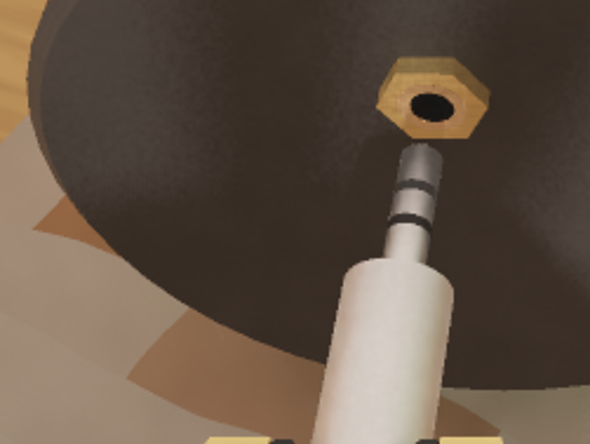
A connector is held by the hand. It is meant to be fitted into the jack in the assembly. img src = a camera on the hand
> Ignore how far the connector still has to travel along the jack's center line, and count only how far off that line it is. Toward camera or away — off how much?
2 mm toward the camera.

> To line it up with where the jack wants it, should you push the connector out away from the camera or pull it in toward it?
Push out
